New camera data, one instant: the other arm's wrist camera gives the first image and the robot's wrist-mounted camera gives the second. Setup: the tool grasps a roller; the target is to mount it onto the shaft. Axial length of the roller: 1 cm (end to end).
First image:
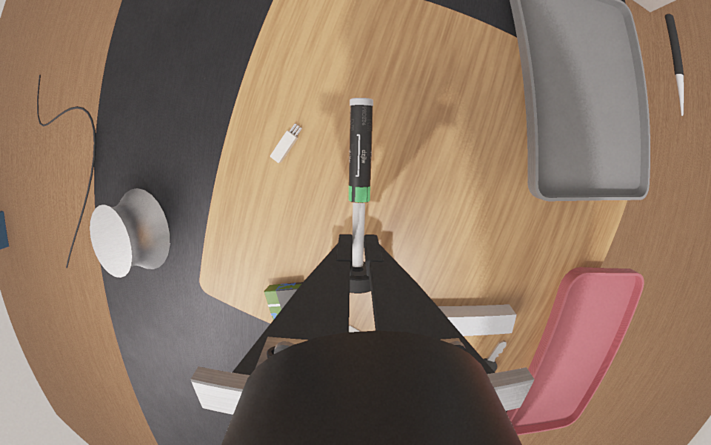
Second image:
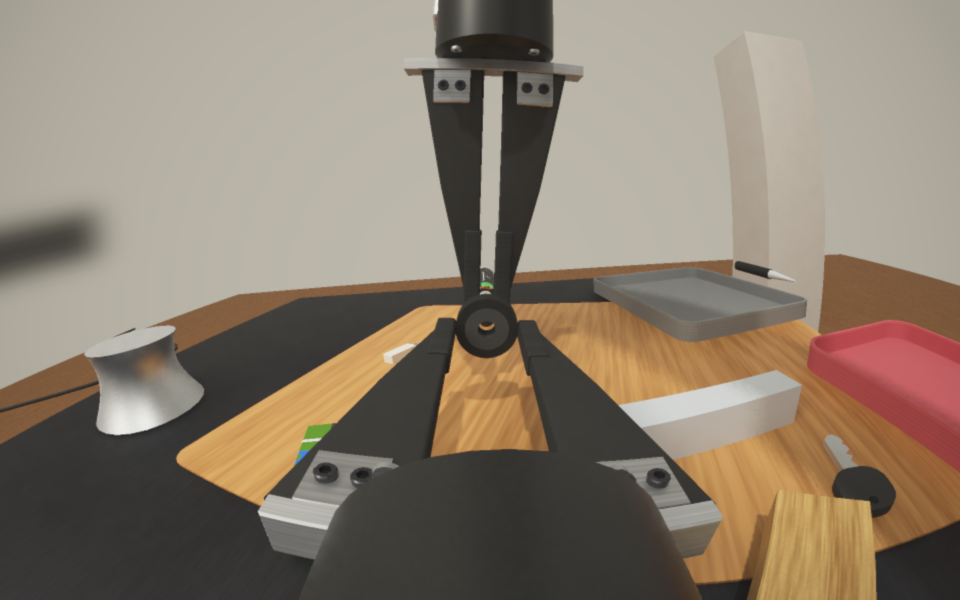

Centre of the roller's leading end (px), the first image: (357, 269)
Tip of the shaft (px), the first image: (357, 264)
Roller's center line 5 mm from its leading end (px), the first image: (356, 276)
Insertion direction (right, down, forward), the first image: [0.02, -0.97, -0.26]
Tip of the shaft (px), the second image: (486, 319)
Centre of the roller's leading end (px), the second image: (486, 322)
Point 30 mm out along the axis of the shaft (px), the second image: (487, 343)
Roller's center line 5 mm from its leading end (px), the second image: (486, 325)
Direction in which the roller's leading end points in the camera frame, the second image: [0.02, -0.26, 0.97]
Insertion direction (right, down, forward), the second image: [0.01, -0.25, 0.97]
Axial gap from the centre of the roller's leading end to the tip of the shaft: 3.1 mm
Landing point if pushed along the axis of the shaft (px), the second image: (486, 319)
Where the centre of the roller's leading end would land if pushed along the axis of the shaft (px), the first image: (357, 264)
